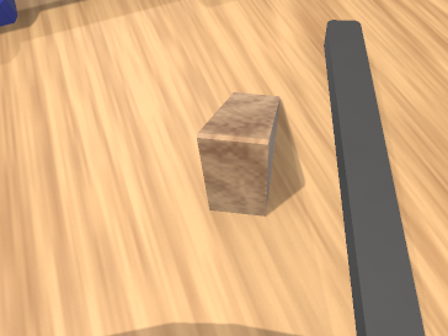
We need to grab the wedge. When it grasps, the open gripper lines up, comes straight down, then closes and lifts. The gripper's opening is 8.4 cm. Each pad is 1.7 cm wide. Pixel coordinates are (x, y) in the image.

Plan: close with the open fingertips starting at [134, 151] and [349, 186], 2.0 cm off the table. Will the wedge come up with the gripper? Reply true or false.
true
